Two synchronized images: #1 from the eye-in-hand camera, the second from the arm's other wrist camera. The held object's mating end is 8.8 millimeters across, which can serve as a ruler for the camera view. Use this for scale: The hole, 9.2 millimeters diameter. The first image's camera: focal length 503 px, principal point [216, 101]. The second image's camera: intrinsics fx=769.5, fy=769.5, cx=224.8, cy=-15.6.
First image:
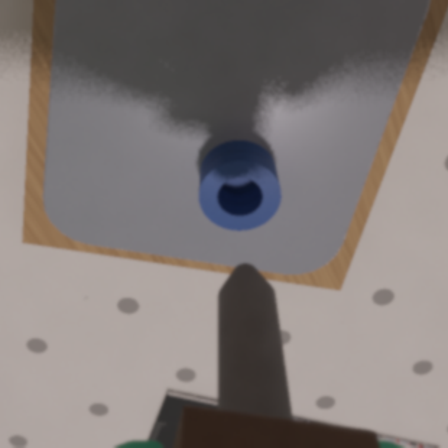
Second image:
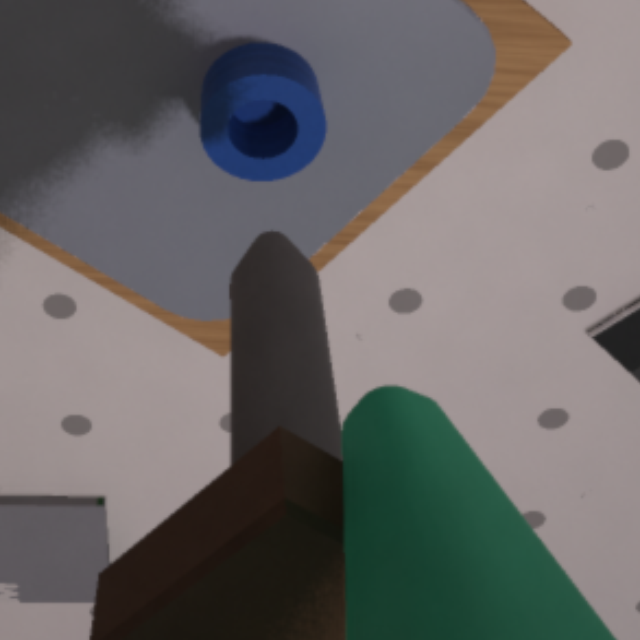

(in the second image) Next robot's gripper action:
It's lined up and straight, so guide it straight in.
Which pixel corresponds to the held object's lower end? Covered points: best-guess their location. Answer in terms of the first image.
[245, 272]
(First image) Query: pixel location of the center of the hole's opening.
[240, 197]
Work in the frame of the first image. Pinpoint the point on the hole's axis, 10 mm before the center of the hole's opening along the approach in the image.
[242, 229]
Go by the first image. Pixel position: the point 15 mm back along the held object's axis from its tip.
[250, 352]
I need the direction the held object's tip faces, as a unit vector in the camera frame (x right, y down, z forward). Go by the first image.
[0.00, -0.40, 0.92]
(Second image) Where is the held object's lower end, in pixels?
[271, 245]
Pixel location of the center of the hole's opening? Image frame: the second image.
[262, 129]
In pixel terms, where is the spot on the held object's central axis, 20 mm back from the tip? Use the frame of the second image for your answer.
[284, 421]
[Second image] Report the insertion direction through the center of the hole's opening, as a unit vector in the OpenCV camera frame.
[0.00, -0.40, 0.92]
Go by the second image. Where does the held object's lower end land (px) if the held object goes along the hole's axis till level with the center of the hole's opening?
[262, 130]
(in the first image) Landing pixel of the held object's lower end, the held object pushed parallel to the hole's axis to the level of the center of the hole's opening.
[239, 197]
